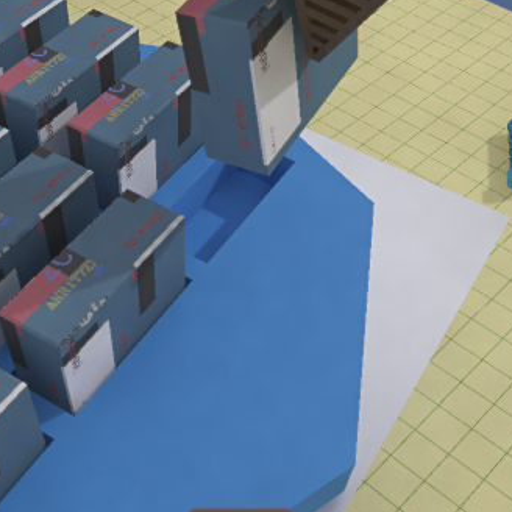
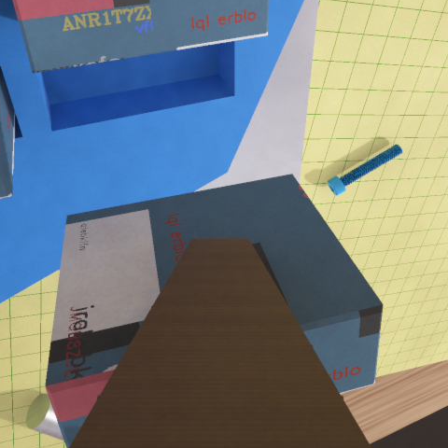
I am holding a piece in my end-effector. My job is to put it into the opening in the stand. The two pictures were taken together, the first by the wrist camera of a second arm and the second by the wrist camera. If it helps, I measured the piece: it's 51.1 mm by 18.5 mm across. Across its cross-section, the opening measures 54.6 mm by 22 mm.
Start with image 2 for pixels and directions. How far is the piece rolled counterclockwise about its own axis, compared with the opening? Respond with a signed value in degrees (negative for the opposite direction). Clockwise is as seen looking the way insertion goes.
1

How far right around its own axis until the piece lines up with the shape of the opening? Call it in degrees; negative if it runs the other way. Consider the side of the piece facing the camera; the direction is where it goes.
1

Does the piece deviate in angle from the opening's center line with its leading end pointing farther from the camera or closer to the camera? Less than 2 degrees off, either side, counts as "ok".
farther

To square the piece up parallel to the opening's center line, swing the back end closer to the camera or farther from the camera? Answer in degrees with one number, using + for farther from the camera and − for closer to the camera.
10

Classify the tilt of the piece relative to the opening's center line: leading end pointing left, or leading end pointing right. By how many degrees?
right, 4 degrees

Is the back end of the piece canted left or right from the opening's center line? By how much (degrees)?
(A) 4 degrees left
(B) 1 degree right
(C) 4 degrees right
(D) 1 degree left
A

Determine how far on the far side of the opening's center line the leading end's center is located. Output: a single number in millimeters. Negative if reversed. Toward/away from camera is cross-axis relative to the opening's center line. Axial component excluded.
17

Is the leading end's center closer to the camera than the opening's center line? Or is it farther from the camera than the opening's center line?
farther
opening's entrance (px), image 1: [224, 195]
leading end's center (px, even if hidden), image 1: [285, 107]
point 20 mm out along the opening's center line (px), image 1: [227, 145]
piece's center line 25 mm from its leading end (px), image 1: [276, 22]
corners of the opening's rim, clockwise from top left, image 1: [239, 136], [295, 161], [207, 263], [146, 232]
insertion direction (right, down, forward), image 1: [-0.06, 0.57, 0.82]
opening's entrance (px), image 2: [143, 80]
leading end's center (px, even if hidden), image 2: [187, 224]
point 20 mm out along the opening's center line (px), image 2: [159, 117]
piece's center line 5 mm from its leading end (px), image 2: [191, 238]
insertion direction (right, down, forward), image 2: [-0.33, -0.53, 0.79]
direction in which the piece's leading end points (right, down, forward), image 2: [-0.22, -0.40, 0.89]
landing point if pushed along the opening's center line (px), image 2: [150, 129]
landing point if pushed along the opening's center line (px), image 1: [271, 216]

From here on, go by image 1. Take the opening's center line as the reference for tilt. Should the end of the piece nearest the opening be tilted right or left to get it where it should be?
left

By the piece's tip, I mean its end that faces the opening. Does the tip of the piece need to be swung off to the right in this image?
No.

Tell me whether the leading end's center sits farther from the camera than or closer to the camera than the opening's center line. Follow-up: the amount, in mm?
closer, 8 mm

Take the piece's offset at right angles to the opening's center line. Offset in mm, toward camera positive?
8 mm
